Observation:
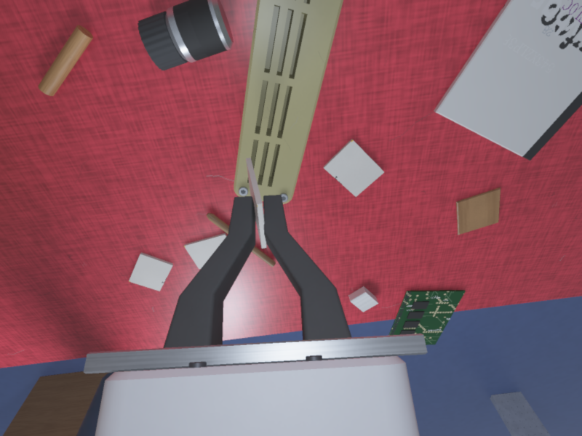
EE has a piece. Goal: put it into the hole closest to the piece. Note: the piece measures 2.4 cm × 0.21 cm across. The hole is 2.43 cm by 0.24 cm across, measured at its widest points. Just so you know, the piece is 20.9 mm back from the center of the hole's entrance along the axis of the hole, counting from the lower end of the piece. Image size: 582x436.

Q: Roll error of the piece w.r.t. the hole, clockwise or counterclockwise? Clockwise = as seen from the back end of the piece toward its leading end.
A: Counterclockwise

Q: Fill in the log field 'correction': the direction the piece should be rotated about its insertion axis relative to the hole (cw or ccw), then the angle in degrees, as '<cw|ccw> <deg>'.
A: cw 14

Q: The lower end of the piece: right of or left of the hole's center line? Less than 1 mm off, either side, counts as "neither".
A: neither

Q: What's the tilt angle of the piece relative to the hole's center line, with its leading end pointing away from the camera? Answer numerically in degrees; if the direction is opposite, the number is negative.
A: -7

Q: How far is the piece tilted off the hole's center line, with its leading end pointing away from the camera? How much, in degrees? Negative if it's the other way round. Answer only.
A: -7

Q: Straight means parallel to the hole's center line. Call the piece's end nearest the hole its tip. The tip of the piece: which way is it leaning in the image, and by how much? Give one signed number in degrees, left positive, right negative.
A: 11°

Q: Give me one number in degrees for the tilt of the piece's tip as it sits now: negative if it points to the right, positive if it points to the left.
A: +11°

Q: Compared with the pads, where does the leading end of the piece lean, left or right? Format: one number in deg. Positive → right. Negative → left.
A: -11
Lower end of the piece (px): [250, 180]
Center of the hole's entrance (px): [252, 162]
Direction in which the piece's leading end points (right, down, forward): [-0.23, -0.68, 0.69]
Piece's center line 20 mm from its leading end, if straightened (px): [248, 202]
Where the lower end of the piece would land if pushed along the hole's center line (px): [252, 162]
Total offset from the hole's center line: 0.1 mm
